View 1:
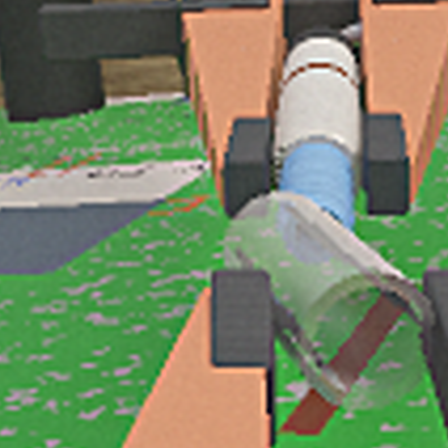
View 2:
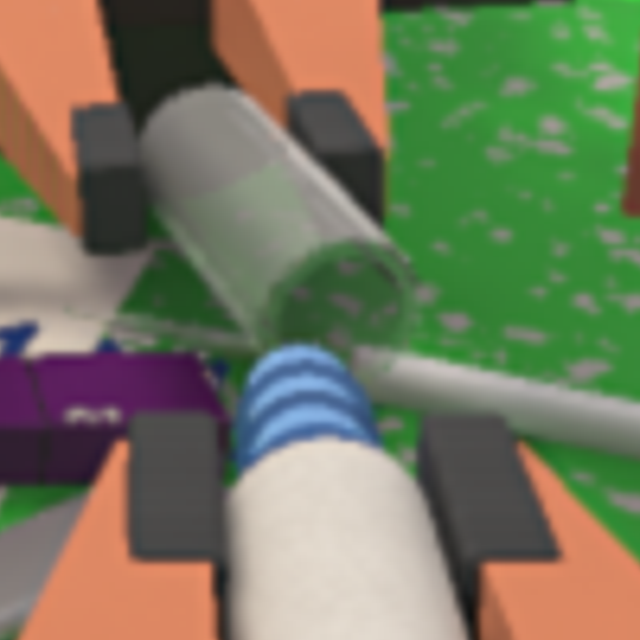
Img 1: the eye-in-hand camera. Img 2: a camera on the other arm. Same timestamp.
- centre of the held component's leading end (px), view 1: x=278, y=247
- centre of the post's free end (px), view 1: x=314, y=235
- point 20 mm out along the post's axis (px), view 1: x=312, y=302
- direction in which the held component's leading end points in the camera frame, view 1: [-0.19, -0.26, 0.95]
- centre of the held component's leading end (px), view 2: x=341, y=317
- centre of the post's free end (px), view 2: x=299, y=396
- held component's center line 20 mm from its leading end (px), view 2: x=255, y=216
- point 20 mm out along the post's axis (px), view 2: x=281, y=302
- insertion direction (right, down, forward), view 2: [0.00, 0.37, -0.93]
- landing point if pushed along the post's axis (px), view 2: x=354, y=365
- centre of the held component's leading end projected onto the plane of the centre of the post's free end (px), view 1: x=281, y=217

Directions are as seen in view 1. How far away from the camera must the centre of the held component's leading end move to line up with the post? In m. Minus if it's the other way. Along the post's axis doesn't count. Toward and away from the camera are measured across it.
0.002

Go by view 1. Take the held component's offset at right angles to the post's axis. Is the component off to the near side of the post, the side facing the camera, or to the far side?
near

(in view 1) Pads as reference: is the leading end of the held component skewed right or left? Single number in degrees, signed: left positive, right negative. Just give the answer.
12

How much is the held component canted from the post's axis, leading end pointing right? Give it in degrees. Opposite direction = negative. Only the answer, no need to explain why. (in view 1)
-16

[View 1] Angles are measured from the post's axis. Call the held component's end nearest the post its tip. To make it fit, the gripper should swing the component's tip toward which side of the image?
Right

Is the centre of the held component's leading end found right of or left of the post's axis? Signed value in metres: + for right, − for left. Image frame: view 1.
-0.004

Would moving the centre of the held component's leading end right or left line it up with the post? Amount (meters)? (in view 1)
0.004 m right

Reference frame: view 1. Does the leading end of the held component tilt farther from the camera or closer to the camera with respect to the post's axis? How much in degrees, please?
8 deg farther

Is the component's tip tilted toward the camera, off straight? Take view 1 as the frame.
No.

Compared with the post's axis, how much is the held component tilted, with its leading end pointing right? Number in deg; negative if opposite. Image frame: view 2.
14

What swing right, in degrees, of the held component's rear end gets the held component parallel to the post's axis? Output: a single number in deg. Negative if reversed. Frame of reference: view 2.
14
